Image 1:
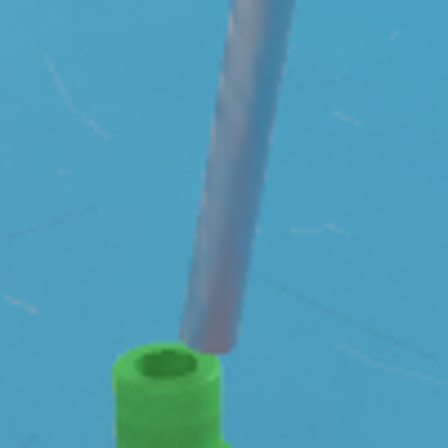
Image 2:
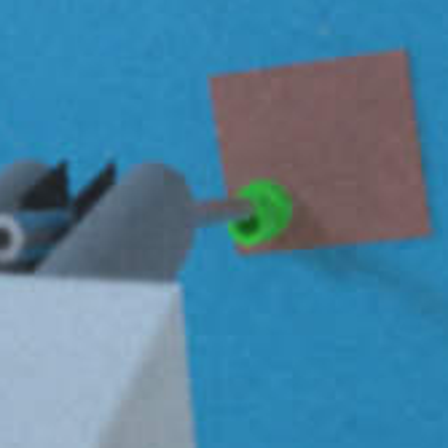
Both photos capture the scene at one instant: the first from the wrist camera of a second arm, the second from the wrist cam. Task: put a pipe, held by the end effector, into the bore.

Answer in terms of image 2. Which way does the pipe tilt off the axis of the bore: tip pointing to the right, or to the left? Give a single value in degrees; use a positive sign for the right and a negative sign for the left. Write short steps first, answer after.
Tip at (242, 208)
50 mm back along its center line: (179, 216)
If it were straight, that would be at (176, 263)
The difference has a component of 4.1 px to the right
At about 4.69 px/mm, that's 4.1 / 4.69 = 0.9 mm
Its rear end leans asin(0.9 / 50) = 1° that way, so its tip points to the left
=> -1
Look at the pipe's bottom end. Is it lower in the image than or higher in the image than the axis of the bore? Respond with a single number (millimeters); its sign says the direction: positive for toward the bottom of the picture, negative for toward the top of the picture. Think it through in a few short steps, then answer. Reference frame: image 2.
Tip at (242, 208), bore at (246, 224)
Gap along the axis ≈ 3.8 mm
Pushed straight in, it lands at (246, 205)
Its miss has a component of 19.1 px toward the top of the picture
Scale that way ≈ 3.79 px/mm
Offset = 19.1 / 3.79 = 5.0 mm
=> -5.0
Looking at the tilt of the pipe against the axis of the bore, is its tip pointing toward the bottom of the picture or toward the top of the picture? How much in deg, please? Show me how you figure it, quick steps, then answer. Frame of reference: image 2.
Tip at (242, 208)
50 mm back along its center line: (179, 216)
If it were straight, that would be at (176, 263)
The difference has a component of 46.2 px toward the top of the picture
At about 4.85 px/mm, that's 46.2 / 4.85 = 9.5 mm
Its rear end leans asin(9.5 / 50) = 11° that way, so its tip points toward the bottom of the picture
=> 11° down
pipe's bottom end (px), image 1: (208, 339)
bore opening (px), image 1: (166, 364)
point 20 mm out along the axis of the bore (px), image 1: (159, 187)
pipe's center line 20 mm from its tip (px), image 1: (236, 168)
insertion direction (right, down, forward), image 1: [0.02, 0.92, 0.39]
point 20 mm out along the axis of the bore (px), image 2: (224, 244)
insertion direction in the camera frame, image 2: [0.12, -0.14, 0.98]
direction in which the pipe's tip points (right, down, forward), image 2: [0.10, 0.06, 0.99]
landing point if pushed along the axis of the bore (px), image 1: (209, 372)
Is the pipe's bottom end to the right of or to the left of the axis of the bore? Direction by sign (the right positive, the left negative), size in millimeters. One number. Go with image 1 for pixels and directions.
4.5
